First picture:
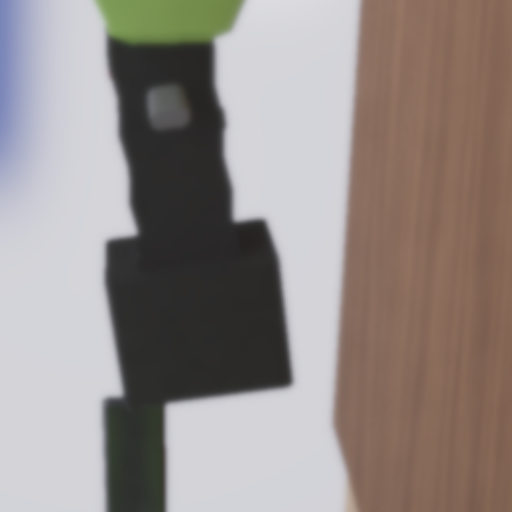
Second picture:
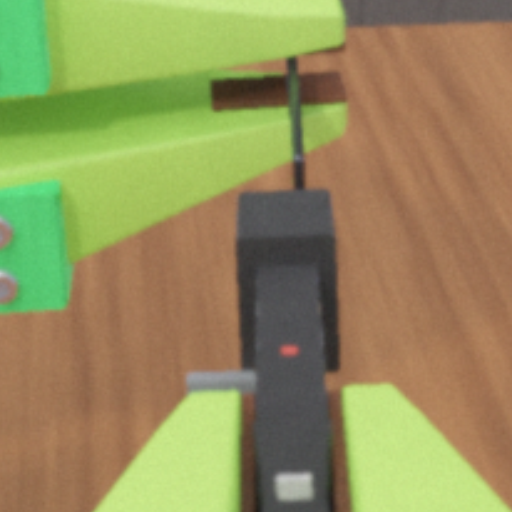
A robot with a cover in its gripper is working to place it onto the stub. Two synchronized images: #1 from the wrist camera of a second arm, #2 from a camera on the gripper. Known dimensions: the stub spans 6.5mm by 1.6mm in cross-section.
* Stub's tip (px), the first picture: (133, 397)
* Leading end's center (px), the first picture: (205, 370)
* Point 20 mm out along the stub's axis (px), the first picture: (129, 210)
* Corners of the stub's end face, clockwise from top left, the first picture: (101, 394), (165, 392), (166, 401), (101, 402)
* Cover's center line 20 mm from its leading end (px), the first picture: (178, 178)
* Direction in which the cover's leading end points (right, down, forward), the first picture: [0.15, 0.94, 0.31]
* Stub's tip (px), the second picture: (299, 182)
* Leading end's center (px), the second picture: (286, 253)
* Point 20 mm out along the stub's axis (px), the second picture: (305, 279)
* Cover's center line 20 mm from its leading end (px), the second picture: (289, 339)
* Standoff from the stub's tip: 4.0 mm
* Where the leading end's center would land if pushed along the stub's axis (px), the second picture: (285, 235)
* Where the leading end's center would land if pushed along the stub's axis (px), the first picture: (205, 406)
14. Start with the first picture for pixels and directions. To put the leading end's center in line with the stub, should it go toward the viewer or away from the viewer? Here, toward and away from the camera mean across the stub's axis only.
Away
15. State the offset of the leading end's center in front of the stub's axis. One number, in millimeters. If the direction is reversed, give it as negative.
1.6
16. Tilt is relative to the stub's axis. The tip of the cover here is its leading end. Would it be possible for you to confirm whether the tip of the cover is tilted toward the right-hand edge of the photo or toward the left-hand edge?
It is tilted toward the right-hand edge.
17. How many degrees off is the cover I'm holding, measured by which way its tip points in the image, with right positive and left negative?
7°
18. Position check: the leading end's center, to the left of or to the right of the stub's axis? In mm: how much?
7.1 mm right
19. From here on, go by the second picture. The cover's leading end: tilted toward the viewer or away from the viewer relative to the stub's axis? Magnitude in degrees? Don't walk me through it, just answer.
7° away
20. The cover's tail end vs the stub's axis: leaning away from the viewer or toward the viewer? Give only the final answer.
Toward
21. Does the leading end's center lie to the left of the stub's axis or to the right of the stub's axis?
Left
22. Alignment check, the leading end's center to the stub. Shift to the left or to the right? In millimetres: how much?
2.0 mm right
